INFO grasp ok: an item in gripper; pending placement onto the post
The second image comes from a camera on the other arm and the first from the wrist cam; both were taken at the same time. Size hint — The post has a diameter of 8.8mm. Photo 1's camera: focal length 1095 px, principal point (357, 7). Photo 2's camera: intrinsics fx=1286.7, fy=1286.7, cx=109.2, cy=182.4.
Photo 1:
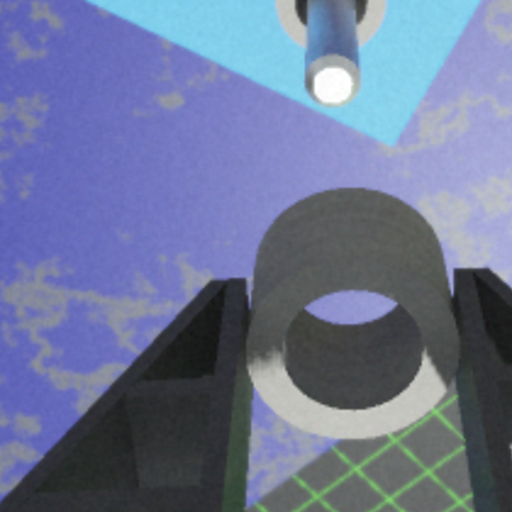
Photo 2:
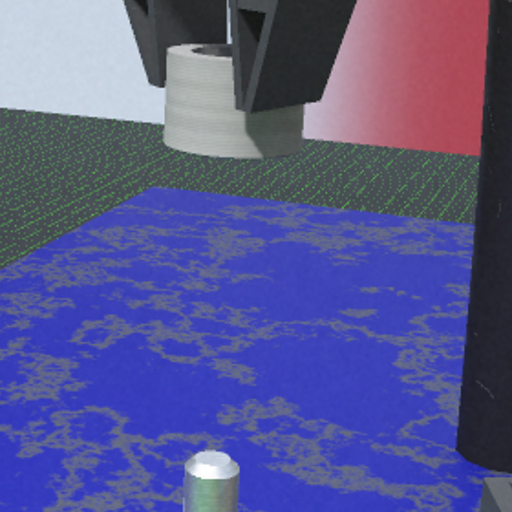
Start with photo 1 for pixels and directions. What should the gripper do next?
It's lined up and straight, so push it straight on.
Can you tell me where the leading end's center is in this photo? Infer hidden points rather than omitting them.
(349, 270)
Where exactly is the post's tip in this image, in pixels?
(332, 85)
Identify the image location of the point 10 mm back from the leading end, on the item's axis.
(352, 326)
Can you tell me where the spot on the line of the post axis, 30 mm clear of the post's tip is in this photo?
(334, 178)
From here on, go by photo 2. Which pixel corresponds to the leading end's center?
(232, 145)
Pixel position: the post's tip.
(212, 458)
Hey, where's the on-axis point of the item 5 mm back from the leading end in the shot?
(234, 112)
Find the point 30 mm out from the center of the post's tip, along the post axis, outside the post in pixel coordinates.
(221, 277)
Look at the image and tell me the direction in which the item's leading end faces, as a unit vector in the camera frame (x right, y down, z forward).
[-0.03, 0.97, 0.22]
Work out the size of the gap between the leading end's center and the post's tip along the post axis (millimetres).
50.9 mm
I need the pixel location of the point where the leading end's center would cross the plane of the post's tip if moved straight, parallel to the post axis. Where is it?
(216, 462)
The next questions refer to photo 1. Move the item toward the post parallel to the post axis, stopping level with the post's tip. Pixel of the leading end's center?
(342, 86)
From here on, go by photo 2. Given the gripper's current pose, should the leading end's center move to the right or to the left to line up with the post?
Left
